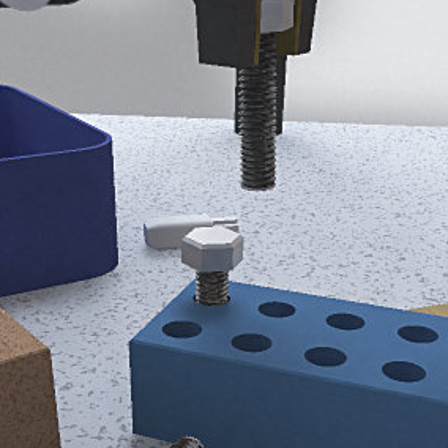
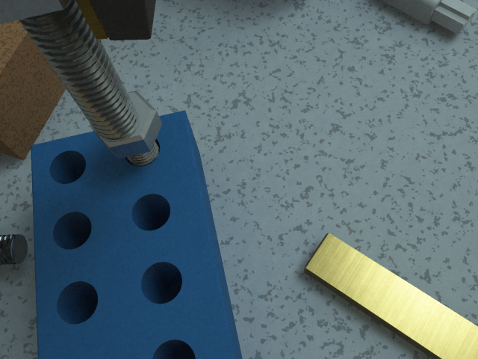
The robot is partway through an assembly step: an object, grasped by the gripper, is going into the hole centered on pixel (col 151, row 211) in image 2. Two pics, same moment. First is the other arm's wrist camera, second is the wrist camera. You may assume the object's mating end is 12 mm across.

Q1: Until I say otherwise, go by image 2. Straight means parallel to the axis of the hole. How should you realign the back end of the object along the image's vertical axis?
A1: Tilt it down
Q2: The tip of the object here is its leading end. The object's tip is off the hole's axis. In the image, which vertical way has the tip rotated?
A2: Down
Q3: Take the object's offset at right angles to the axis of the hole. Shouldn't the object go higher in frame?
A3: No
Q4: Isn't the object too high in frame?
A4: Yes
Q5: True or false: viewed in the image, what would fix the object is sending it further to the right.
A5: False
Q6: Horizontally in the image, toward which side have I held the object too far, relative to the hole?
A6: The right.
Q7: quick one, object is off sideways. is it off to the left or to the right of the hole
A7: to the right
